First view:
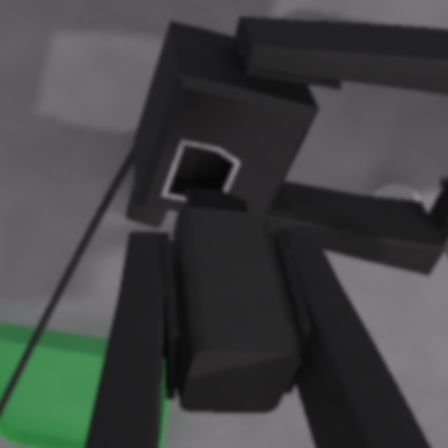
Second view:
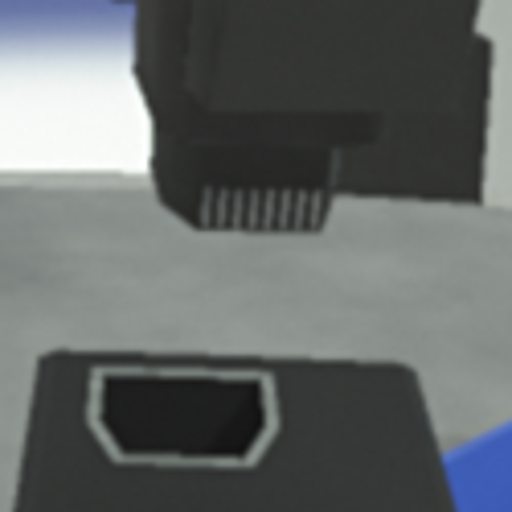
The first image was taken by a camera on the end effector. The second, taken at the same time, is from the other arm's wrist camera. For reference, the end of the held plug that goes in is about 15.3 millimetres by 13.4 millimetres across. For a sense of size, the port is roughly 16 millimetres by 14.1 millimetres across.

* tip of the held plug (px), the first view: (211, 217)
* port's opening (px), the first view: (202, 174)
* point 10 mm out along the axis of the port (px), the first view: (205, 200)
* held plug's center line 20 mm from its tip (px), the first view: (222, 281)
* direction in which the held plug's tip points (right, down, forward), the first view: [-0.03, -0.66, 0.75]
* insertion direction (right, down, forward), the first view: [-0.02, -0.69, 0.72]
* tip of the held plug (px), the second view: (243, 200)
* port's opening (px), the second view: (183, 414)
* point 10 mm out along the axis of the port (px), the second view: (187, 322)
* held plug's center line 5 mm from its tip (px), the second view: (248, 147)
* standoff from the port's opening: 22 mm
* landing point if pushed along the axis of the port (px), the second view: (230, 408)
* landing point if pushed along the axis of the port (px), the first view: (202, 159)
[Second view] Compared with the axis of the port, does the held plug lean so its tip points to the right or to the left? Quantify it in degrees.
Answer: 2° left
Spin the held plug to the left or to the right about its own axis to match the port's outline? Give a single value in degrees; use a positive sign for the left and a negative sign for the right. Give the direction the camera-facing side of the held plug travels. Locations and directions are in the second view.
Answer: +7
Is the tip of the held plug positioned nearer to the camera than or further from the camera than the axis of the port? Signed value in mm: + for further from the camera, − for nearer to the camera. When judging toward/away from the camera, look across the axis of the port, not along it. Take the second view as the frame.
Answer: +2
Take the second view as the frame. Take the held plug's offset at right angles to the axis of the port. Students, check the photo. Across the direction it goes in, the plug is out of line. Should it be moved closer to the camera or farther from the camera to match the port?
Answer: Closer
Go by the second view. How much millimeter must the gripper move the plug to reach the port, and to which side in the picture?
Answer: 4 mm to the left
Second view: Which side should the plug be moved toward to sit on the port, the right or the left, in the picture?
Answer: left
